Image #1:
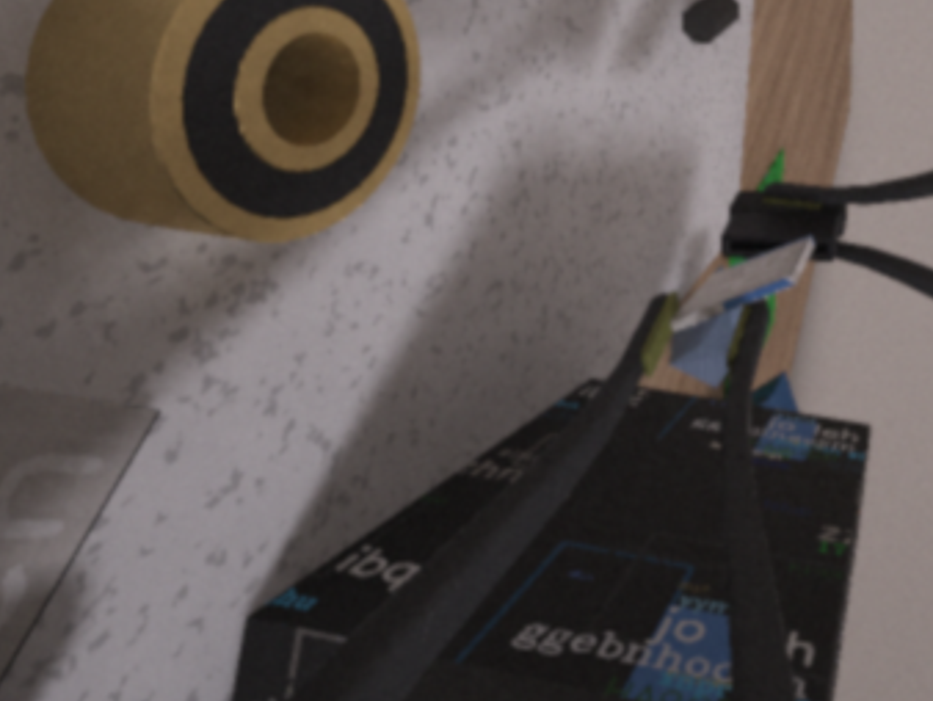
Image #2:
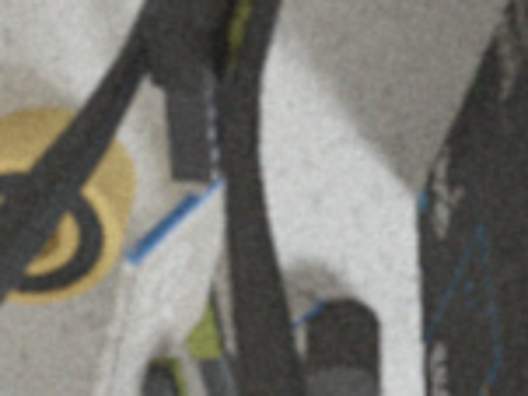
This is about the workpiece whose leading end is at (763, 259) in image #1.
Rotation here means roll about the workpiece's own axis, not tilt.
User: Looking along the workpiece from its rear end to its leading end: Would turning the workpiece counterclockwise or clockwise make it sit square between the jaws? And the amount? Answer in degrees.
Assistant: 23 deg clockwise
